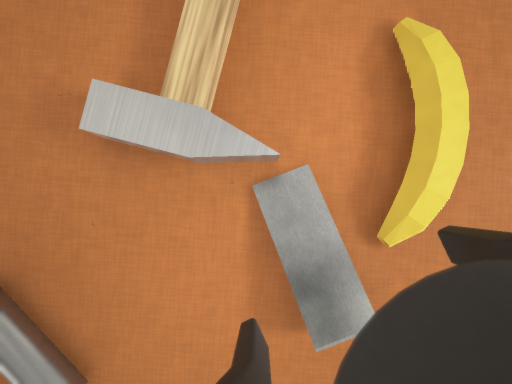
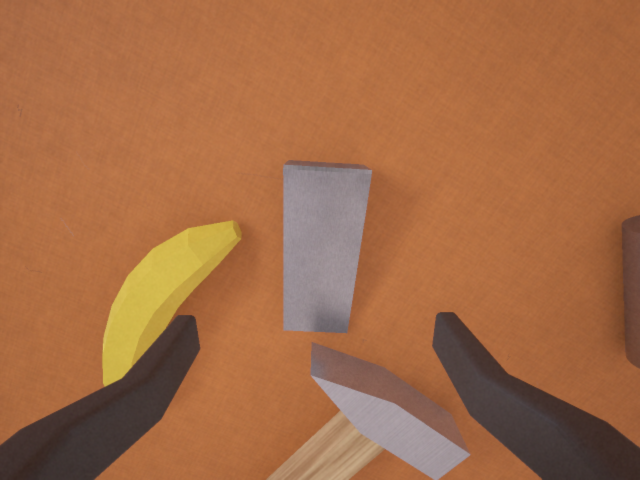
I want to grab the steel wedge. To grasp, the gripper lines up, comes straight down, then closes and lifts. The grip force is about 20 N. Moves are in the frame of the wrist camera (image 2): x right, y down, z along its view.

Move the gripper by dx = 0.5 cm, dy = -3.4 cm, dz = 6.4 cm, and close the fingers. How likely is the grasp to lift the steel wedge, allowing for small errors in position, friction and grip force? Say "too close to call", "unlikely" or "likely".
likely

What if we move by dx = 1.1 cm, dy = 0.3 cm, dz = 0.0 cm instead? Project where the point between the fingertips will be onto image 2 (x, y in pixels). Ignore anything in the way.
(347, 342)

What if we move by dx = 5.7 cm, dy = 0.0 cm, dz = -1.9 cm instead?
(509, 352)
